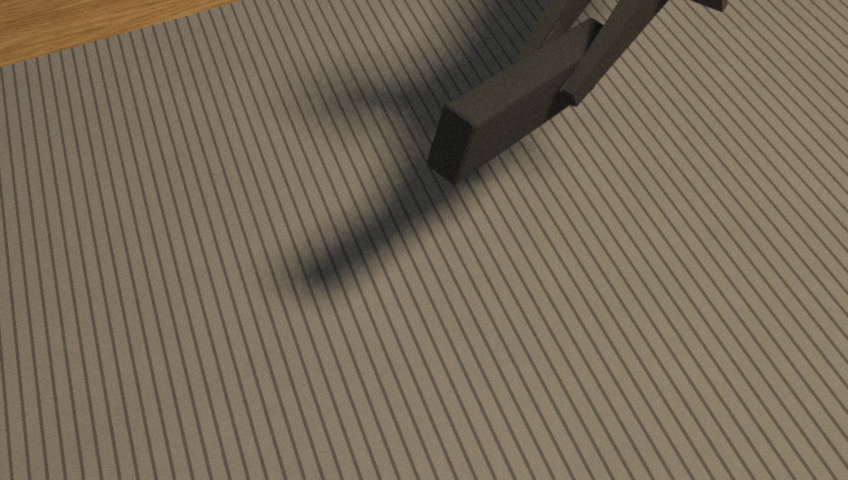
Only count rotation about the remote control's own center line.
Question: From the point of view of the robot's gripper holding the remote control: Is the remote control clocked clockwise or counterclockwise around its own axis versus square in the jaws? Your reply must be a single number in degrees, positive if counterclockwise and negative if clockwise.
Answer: +11
